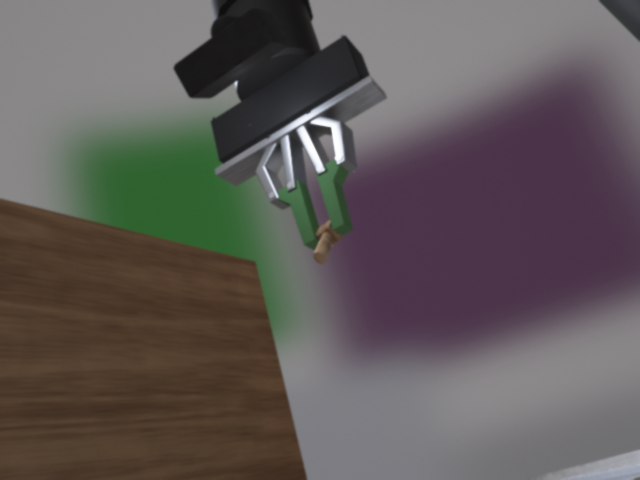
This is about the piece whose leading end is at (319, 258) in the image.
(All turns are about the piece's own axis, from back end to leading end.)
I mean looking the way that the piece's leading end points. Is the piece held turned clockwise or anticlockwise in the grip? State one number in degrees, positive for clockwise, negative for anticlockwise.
9
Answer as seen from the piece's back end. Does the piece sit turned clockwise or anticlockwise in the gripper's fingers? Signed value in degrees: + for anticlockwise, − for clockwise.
-9
